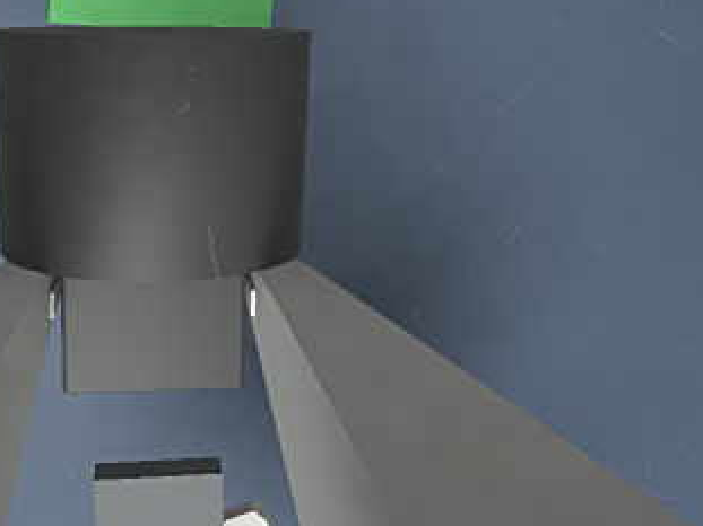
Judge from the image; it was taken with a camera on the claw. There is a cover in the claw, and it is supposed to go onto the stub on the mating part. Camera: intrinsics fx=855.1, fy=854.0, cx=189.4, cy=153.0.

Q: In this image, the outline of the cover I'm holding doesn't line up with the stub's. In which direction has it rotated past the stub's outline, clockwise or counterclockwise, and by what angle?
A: Counterclockwise, 2°.

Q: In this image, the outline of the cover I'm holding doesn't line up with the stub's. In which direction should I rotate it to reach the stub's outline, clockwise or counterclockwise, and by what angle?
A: Clockwise, 2°.

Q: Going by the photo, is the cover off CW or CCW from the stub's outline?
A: It's off 2° CCW.

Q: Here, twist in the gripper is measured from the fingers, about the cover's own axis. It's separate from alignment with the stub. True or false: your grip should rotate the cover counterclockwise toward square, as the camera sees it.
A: False

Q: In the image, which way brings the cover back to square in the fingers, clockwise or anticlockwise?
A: clockwise

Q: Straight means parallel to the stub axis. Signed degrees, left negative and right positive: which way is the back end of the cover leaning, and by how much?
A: +2°

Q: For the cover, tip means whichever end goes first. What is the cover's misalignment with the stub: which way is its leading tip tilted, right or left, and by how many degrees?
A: Left, 2 degrees

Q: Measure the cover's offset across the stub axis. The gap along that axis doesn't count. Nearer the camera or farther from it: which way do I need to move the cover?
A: Farther from it.
